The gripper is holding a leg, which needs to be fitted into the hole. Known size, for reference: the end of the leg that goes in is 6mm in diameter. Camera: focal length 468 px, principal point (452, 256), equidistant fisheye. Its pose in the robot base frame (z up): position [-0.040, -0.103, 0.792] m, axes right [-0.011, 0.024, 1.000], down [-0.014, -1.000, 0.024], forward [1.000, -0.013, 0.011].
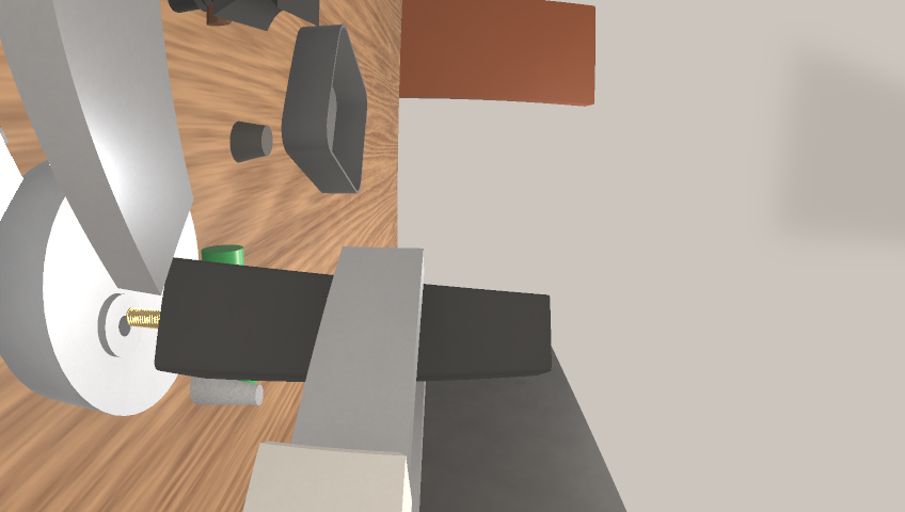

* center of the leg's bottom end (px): (131, 316)
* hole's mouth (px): (124, 326)
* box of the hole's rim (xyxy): [118, 315, 130, 336]
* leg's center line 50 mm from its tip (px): (272, 328)
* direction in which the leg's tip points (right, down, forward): [-1.00, -0.02, -0.01]

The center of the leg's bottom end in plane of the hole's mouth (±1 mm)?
yes
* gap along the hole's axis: 0.1 mm
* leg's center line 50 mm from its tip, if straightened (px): (272, 328)
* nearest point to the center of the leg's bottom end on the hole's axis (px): (125, 326)
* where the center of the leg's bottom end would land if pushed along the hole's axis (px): (130, 316)

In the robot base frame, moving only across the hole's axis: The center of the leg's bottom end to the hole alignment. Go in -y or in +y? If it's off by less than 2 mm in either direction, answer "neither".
-y

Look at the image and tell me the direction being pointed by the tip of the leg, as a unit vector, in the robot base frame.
[0.00, 0.00, -1.00]

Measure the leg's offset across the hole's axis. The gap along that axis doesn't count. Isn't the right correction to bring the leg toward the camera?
Yes

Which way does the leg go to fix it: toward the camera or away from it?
Toward the camera, 2.8 mm.

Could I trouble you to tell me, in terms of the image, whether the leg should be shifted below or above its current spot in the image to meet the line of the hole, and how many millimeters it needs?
Below, 3.1 mm

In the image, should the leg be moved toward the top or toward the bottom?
Bottom

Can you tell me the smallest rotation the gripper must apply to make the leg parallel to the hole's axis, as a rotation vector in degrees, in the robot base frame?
[0, 0, 0]

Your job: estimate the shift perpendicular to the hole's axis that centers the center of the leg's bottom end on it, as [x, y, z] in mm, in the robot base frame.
[-3.4, -2.5, 0.0]
